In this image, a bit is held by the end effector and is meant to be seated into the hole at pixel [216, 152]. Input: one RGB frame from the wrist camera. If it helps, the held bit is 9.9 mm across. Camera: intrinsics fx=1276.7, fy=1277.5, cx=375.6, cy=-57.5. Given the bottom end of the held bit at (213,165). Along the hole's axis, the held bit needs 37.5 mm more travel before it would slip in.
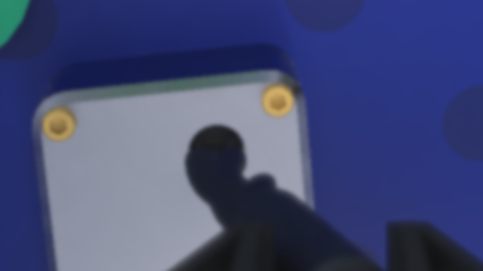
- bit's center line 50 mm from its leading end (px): (270,225)
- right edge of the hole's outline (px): (243,150)
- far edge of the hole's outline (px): (217,178)
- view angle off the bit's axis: 12.2 degrees
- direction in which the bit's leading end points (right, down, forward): [-0.27, 0.01, 0.96]
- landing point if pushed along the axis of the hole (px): (210,104)

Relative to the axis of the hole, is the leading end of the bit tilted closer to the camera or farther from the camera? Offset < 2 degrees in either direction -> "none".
farther

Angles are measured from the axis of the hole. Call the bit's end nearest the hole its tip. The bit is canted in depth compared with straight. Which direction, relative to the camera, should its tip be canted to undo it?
Toward the camera

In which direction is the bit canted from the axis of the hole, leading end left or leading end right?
left

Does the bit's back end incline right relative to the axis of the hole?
yes

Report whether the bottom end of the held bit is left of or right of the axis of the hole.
left

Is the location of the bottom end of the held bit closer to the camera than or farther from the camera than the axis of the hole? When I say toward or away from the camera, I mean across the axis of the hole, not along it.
closer

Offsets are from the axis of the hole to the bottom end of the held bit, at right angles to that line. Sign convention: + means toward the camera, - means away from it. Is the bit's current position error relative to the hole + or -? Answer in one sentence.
The error is +.
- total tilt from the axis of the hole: 11.9 degrees
